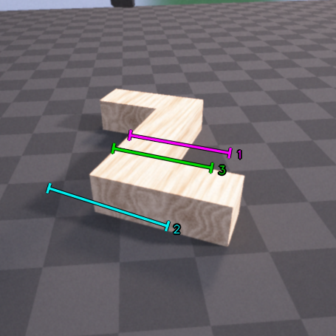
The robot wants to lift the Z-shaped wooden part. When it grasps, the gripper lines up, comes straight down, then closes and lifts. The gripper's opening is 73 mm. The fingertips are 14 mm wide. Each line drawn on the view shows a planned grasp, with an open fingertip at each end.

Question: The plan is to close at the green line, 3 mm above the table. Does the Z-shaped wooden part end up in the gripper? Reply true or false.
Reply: true
